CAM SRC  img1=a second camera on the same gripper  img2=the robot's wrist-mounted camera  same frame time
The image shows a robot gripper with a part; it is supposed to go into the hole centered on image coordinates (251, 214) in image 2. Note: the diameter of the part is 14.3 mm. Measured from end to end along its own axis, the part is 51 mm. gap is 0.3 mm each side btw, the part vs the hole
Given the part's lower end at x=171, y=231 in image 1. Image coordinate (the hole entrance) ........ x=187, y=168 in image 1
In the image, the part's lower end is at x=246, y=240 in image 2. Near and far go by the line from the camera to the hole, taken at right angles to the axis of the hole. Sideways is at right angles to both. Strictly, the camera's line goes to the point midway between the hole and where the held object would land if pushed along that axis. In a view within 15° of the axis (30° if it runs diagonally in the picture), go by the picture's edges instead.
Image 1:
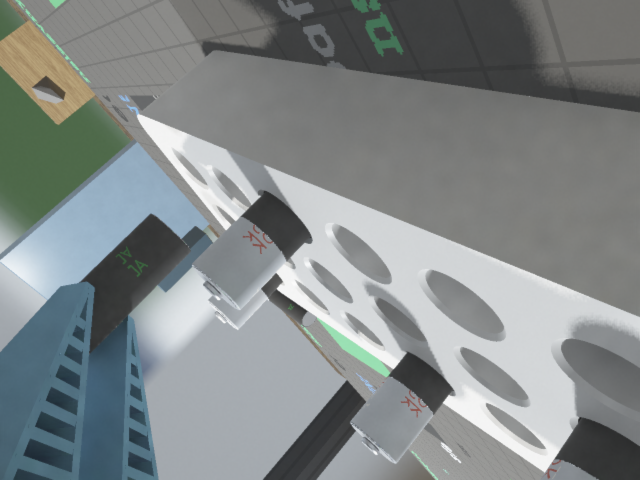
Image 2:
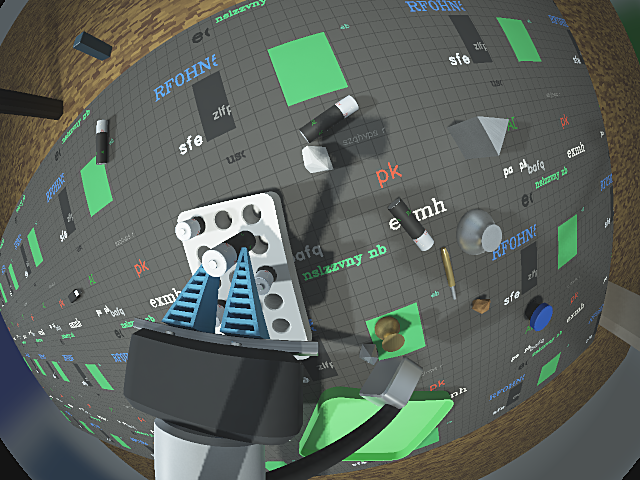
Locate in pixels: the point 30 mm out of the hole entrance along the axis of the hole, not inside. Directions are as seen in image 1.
x=107, y=241

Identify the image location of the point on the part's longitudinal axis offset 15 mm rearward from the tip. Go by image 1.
x=129, y=273

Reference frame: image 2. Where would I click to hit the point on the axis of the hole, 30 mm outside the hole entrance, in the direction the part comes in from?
x=238, y=221

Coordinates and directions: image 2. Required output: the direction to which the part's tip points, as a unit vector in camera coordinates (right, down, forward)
[0.02, -0.17, 0.99]

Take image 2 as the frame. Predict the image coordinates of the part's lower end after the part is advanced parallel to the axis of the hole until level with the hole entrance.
x=253, y=234

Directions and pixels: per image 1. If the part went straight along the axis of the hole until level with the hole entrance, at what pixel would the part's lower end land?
x=218, y=187

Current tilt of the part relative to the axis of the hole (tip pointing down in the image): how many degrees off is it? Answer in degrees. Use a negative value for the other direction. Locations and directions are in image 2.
+1

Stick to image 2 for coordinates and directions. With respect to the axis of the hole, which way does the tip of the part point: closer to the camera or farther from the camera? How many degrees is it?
2° closer

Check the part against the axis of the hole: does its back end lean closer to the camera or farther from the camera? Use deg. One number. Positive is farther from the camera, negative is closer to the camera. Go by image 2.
+2

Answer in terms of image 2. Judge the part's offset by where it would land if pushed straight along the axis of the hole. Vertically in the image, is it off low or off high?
Low

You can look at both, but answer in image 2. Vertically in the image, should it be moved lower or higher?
Higher
